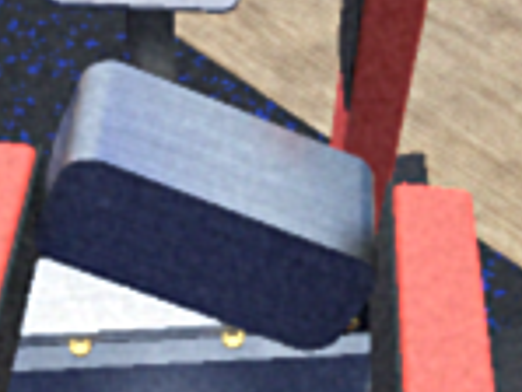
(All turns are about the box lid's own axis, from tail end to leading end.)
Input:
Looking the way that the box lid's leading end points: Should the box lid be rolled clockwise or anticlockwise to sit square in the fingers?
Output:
Anticlockwise
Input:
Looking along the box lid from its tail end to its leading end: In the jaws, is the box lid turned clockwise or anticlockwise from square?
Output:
Clockwise
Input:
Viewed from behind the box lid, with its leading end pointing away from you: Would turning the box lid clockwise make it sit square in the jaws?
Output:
No
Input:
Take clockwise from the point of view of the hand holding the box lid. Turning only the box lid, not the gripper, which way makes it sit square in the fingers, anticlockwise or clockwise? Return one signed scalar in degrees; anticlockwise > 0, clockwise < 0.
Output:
19
